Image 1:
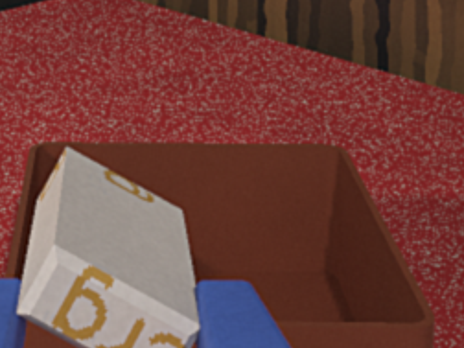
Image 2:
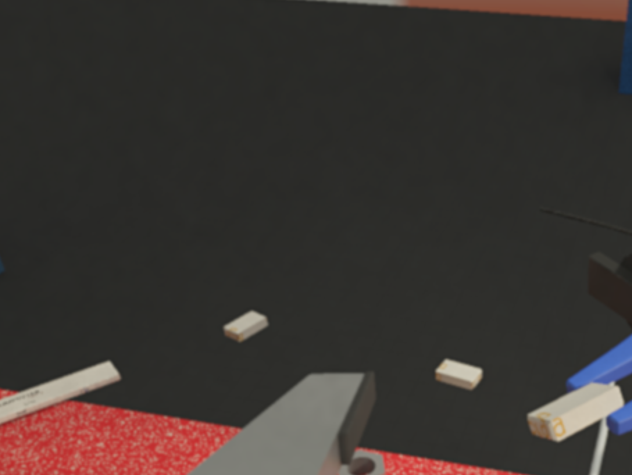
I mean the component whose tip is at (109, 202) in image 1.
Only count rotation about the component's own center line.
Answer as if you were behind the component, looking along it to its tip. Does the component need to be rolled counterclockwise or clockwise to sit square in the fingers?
counterclockwise
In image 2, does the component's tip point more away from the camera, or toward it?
toward
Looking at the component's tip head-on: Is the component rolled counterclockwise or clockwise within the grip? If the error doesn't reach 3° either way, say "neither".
counterclockwise
